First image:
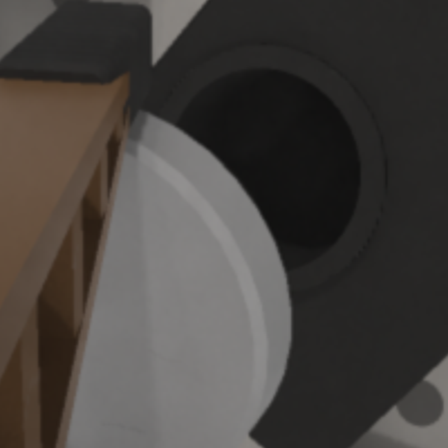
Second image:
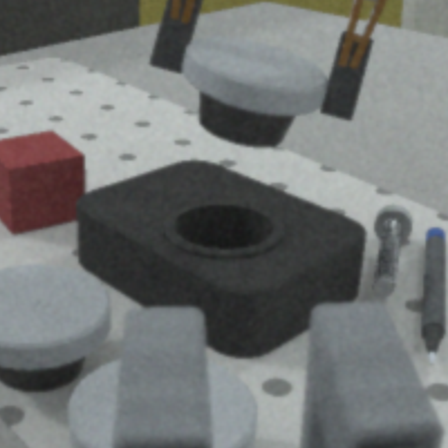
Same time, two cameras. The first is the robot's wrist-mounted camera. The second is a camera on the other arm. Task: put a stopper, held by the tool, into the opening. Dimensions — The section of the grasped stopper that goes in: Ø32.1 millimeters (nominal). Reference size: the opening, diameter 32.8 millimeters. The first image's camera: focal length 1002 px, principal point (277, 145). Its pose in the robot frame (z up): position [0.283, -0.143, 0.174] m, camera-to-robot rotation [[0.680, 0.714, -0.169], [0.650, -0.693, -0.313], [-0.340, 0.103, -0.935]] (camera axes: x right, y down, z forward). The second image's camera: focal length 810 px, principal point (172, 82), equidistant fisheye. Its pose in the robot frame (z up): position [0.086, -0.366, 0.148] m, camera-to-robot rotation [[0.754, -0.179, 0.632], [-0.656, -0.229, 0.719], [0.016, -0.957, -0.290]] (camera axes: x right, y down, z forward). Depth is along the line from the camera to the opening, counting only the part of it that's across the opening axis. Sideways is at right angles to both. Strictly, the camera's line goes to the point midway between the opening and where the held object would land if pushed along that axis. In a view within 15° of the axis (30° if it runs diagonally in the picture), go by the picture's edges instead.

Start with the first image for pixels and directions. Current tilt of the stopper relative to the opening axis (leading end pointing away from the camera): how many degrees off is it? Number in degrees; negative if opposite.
-6.2
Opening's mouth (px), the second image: (223, 225)
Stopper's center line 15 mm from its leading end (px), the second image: (252, 85)
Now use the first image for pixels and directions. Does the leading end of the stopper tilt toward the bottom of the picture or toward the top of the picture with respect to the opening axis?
Up
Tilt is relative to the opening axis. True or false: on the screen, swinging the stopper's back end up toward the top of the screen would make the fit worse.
False
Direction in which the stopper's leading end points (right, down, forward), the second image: [-0.21, 0.92, 0.33]
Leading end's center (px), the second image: (241, 128)
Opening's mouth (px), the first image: (261, 171)
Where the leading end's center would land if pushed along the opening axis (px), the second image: (236, 225)
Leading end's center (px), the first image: (168, 238)
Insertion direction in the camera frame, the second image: [-0.02, 0.96, 0.29]
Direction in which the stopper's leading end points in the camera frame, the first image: [0.36, -0.29, 0.88]
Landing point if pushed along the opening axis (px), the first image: (264, 197)
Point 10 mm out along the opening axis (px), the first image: (237, 179)
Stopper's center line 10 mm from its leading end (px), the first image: (129, 270)
